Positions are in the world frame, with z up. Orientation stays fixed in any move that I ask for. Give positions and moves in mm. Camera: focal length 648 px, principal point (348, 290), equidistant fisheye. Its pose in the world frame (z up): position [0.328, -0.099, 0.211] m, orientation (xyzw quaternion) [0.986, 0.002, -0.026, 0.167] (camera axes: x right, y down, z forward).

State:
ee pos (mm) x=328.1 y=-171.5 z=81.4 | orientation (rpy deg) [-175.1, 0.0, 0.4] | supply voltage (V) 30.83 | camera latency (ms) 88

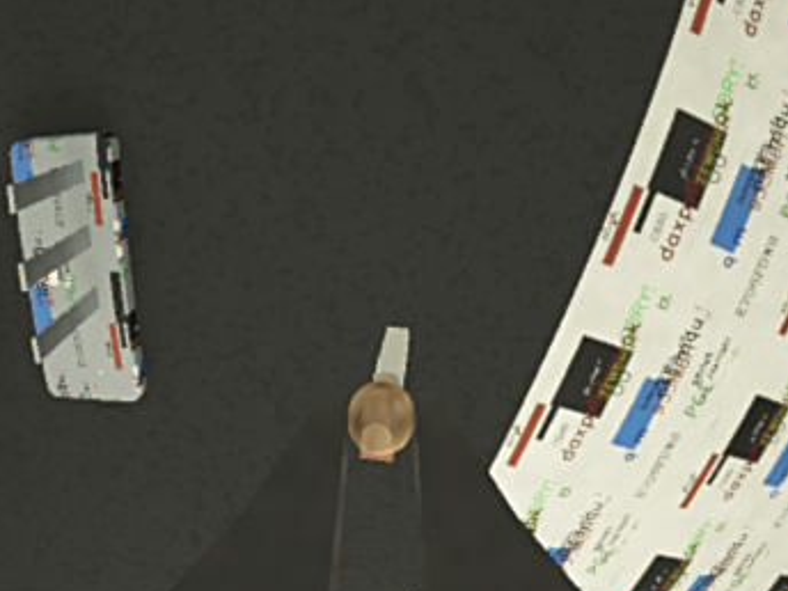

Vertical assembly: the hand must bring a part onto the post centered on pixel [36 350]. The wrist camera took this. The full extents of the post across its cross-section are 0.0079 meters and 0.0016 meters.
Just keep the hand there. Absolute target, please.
x=328.1 y=-171.5 z=81.4
